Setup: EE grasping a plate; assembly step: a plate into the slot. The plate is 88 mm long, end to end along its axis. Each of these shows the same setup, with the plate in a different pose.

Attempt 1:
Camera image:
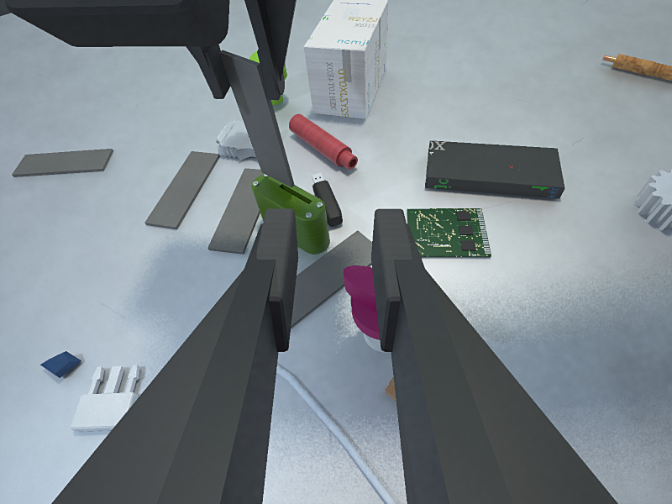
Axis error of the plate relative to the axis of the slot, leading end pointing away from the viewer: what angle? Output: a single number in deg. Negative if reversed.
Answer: 1.4
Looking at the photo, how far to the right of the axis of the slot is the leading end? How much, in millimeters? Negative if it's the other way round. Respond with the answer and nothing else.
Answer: -9.1

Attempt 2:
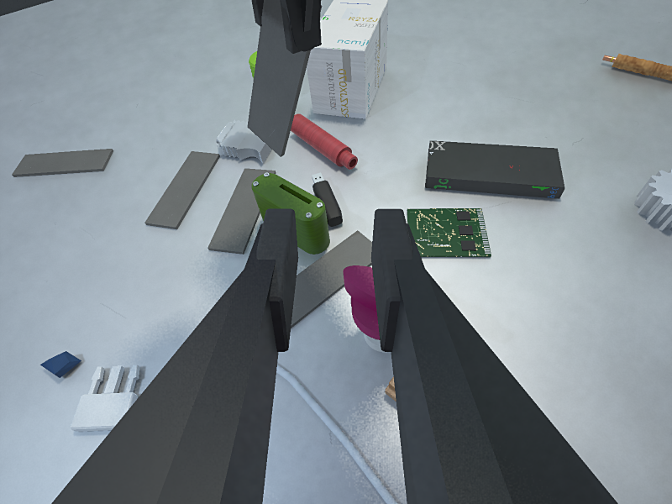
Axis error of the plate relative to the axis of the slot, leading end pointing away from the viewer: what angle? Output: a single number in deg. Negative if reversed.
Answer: 10.3
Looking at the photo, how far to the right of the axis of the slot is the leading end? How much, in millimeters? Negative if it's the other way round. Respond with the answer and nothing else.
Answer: -10.2

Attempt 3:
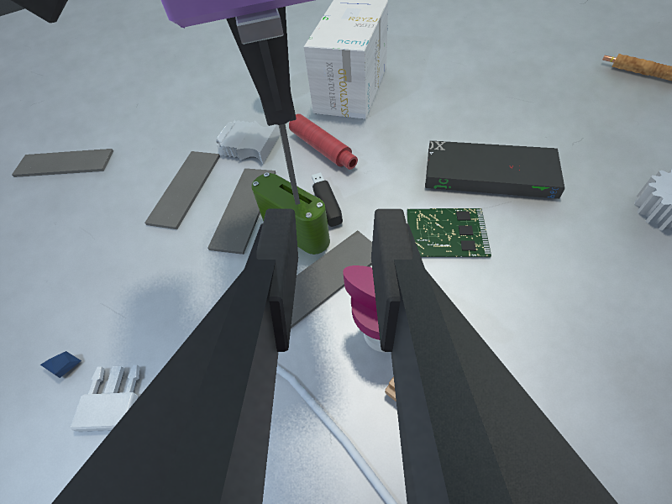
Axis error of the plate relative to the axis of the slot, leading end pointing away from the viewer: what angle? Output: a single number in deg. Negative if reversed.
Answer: 2.8
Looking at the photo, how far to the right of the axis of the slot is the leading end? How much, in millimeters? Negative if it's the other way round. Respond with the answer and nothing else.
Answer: 0.1

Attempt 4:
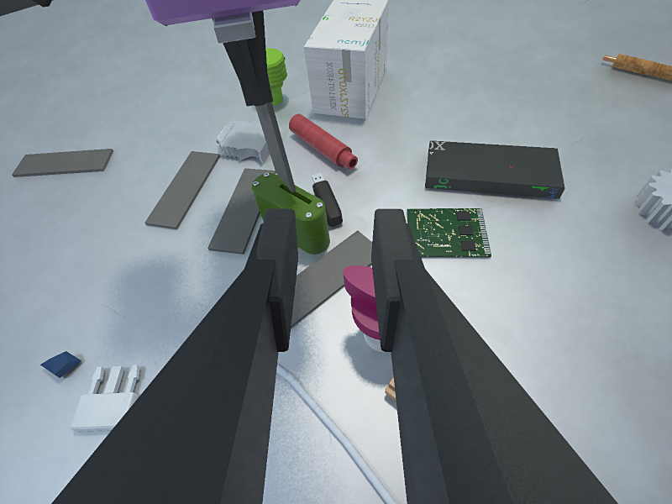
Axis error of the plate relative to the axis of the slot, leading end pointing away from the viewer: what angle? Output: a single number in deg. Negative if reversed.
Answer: -7.3
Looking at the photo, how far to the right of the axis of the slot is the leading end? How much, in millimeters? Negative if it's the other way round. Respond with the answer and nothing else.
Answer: -4.4

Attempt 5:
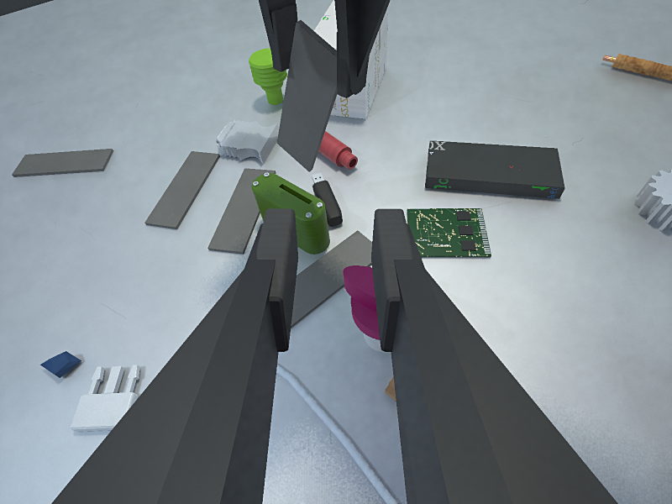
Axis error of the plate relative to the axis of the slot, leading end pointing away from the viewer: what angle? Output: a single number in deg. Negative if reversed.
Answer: 18.3
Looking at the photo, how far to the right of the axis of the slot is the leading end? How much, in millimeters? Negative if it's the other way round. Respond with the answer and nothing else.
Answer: 4.8

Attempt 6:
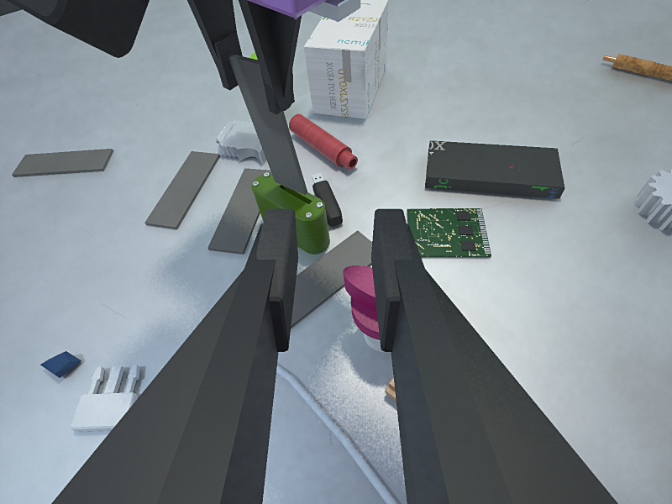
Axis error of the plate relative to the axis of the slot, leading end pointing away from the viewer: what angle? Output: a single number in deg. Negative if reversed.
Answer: -4.0
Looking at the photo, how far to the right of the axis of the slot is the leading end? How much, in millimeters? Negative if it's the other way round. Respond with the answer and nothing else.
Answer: -1.8

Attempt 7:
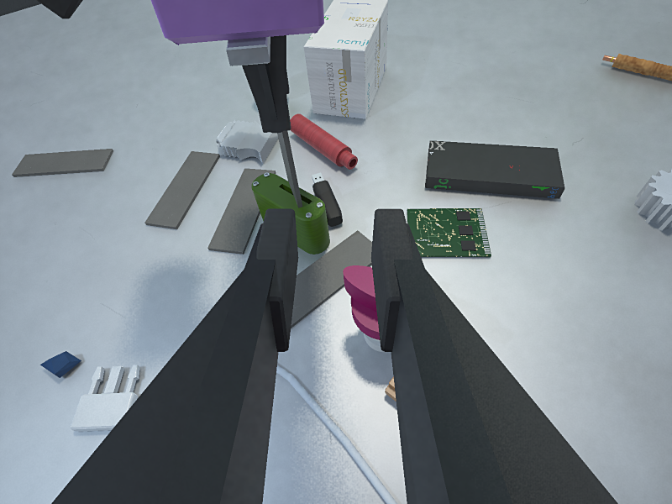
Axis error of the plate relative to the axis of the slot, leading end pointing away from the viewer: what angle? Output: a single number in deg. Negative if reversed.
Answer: 2.7
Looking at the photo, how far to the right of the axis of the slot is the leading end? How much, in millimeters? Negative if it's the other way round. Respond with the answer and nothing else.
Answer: 0.0

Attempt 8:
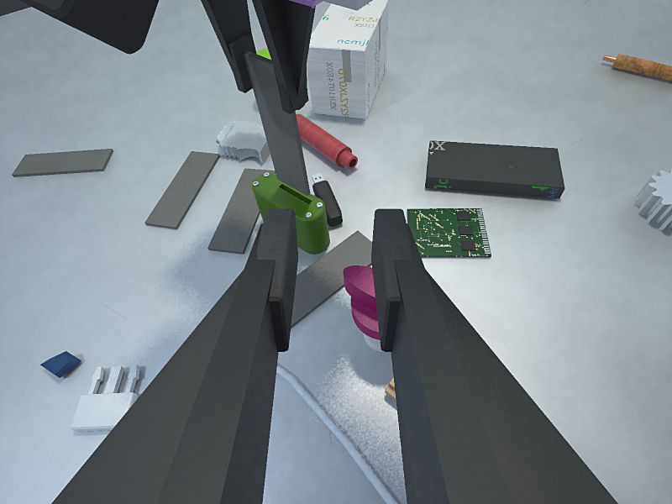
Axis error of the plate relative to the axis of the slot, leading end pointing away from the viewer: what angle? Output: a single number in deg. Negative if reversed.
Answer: 0.0
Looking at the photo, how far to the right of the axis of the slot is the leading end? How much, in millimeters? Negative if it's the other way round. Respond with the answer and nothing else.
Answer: 0.0
